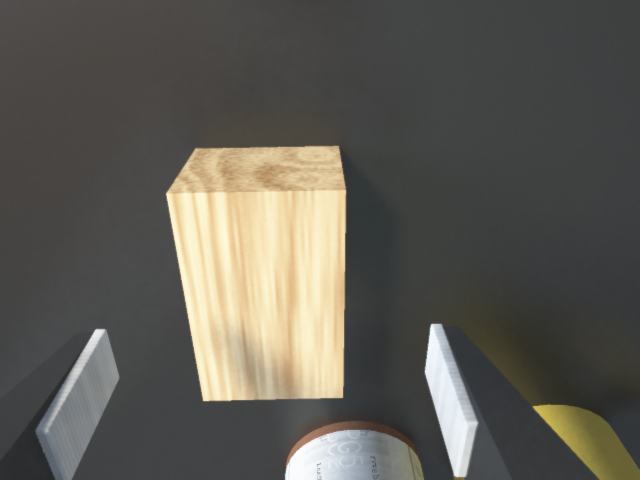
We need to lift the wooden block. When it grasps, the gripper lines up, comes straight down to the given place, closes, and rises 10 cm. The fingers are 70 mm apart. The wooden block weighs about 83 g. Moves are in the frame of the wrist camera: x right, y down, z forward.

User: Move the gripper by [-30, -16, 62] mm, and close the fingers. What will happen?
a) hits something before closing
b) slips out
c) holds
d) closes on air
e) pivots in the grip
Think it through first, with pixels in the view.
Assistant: Open fingertips: [101, 267] and [302, 264]
Their height above the table: 12 mm
Way in: a finger hits the wooden block at [302, 289].
Answer: a
